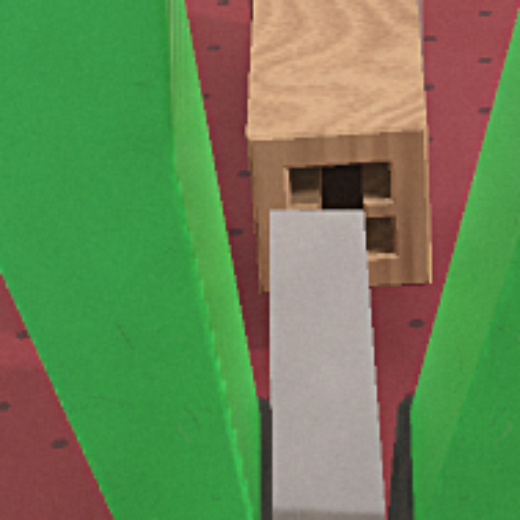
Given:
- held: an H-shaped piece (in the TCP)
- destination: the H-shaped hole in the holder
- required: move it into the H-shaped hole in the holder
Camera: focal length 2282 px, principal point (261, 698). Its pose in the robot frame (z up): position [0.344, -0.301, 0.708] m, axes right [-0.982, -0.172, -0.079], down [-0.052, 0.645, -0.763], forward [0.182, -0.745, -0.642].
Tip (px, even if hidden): (315, 249)
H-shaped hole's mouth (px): (341, 213)
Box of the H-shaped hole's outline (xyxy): [289, 164, 393, 260]
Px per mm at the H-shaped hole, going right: 9.9
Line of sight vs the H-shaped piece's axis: 28.8°
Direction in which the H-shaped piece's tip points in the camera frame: [0.00, -0.64, 0.77]
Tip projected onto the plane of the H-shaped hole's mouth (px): (315, 203)
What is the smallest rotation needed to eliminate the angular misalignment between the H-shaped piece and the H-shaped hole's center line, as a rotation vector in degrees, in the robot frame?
[0, 0, -1]
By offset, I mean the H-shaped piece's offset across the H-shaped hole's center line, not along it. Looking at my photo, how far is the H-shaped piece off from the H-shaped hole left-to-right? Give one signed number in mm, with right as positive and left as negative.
-2.6 mm
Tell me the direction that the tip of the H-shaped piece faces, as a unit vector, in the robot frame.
[0.17, -0.98, 0.00]
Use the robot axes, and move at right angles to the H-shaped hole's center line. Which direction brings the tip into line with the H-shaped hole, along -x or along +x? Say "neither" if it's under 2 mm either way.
-x
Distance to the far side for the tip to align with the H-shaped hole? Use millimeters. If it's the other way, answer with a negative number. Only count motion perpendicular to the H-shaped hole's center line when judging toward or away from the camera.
1.1
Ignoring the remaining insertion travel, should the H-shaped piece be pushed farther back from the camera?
Yes.
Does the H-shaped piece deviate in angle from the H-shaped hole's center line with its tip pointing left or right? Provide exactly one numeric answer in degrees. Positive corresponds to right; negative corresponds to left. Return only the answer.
-1.1
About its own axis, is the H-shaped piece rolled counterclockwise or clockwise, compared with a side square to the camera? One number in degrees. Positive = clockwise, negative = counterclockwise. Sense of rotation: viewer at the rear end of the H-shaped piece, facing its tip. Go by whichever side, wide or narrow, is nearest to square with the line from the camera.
2.8
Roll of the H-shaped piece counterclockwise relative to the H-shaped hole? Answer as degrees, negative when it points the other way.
-4.5
